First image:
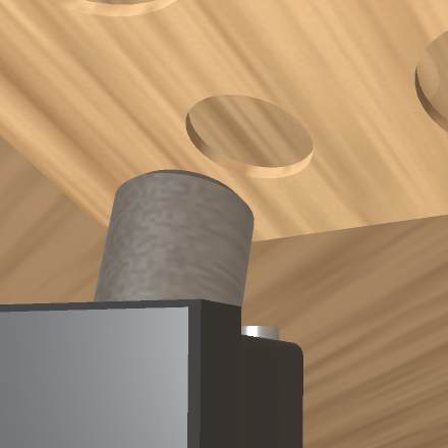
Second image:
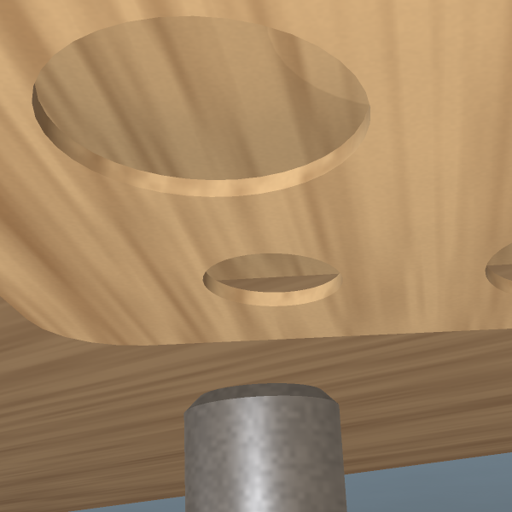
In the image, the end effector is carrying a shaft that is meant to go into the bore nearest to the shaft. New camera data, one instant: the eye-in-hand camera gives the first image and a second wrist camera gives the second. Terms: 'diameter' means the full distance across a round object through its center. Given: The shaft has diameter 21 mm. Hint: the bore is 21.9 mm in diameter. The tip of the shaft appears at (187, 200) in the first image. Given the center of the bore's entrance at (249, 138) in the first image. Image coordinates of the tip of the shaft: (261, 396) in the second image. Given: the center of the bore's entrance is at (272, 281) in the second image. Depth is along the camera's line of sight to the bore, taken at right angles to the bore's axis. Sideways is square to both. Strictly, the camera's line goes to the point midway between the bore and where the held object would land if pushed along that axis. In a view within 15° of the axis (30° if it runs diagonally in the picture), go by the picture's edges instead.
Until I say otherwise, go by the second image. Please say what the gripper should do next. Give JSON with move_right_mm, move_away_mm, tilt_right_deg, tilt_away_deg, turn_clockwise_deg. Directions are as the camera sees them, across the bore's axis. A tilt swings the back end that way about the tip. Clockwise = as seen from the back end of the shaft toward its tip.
{"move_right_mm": 1.5, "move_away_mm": 10.5, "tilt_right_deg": -3, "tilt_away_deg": -5, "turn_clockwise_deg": 0}
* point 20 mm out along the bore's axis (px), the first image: (224, 234)
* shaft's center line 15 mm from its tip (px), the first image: (172, 286)
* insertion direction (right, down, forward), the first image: [0.11, -0.88, 0.47]
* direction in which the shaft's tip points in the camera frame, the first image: [0.04, -0.91, 0.41]
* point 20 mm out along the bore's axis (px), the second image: (271, 408)
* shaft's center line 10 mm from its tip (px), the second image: (264, 471)
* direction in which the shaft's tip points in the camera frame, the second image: [-0.06, -0.92, 0.38]
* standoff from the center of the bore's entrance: 21.1 mm
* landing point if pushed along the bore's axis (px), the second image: (263, 254)
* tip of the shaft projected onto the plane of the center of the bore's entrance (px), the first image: (217, 96)
